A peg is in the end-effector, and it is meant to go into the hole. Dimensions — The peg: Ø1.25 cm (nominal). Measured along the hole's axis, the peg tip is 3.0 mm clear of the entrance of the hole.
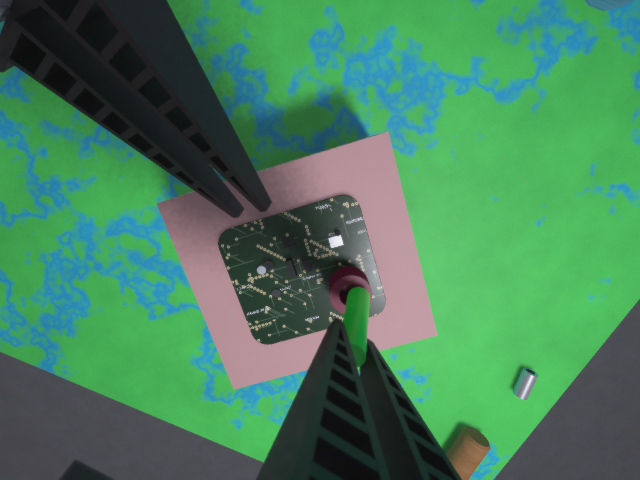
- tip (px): (358, 297)
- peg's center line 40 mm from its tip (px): (353, 340)
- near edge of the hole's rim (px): (348, 284)
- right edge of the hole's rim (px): (362, 292)
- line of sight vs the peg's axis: 30°
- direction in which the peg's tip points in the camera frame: [0.16, -0.35, 0.92]
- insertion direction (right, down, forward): [0.00, -0.25, 0.97]
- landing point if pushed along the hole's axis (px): (358, 294)
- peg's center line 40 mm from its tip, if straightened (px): (368, 332)
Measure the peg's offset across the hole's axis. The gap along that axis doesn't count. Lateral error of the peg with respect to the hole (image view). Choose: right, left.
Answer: Right
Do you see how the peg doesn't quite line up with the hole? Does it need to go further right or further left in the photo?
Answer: It needs to go further left.
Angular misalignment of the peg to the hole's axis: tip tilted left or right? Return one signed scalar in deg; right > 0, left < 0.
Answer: 11
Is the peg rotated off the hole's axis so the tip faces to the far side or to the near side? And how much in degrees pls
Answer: near side, 4°
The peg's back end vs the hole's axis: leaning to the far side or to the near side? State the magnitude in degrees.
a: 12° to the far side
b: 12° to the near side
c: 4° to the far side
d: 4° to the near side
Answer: c
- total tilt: 11°
